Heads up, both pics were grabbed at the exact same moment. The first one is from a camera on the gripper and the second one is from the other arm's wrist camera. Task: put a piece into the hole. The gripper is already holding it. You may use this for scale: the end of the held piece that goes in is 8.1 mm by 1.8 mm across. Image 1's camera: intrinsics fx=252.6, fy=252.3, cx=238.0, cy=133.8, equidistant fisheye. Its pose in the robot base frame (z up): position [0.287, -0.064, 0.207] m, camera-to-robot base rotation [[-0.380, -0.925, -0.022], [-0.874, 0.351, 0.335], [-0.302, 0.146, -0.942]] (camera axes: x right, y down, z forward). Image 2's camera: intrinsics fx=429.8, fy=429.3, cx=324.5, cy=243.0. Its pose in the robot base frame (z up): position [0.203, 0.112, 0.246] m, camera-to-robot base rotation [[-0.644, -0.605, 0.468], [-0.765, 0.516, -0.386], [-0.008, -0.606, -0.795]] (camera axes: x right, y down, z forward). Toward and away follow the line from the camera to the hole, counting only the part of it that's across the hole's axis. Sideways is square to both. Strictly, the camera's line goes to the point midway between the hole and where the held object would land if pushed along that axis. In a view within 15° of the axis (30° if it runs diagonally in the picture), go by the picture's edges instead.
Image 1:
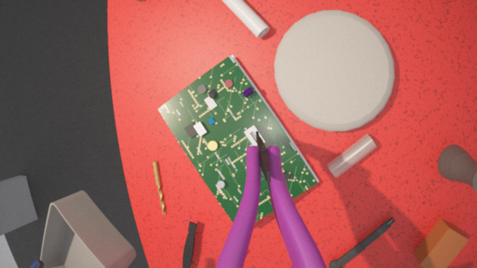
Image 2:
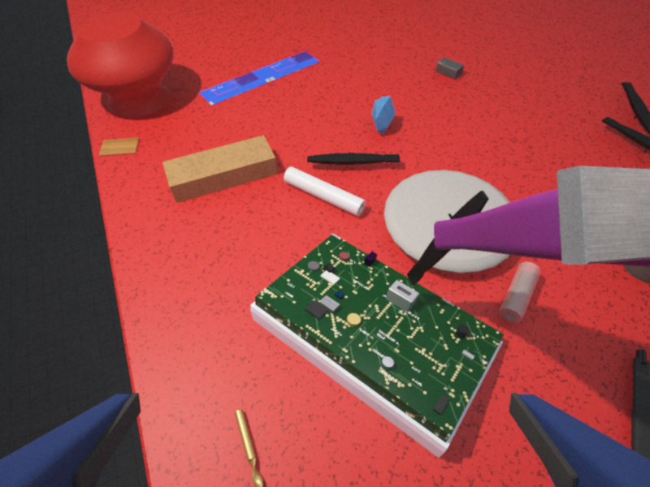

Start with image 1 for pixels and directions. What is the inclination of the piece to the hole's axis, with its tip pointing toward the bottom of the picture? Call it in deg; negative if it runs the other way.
-12

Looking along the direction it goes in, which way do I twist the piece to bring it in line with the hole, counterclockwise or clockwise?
Twist it 30° counterclockwise.

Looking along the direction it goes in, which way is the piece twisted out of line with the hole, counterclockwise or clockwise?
It's twisted 30° clockwise out of line.

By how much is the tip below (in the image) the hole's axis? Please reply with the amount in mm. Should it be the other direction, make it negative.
-0.7

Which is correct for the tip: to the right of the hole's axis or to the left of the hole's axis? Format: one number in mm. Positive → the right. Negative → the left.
2.4

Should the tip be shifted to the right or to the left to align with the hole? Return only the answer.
Left
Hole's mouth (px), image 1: (254, 136)
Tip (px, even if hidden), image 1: (257, 136)
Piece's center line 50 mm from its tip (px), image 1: (263, 158)
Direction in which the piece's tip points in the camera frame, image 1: [0.00, -0.23, 0.97]
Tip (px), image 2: (410, 280)
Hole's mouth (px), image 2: (404, 290)
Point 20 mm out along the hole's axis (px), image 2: (412, 267)
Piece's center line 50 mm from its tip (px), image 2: (455, 228)
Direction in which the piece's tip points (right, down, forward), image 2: [-0.30, 0.58, 0.75]
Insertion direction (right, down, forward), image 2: [-0.12, 0.73, 0.68]
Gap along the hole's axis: 8.2 mm
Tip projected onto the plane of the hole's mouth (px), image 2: (407, 289)
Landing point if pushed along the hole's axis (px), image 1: (257, 136)

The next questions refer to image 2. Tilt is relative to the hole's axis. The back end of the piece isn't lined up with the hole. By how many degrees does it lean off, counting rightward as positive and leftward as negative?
+13°

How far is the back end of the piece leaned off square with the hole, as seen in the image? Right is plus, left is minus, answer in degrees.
13°

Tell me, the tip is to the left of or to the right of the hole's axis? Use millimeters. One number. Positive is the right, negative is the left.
1.3

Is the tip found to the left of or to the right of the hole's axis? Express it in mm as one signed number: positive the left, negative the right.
-1.3
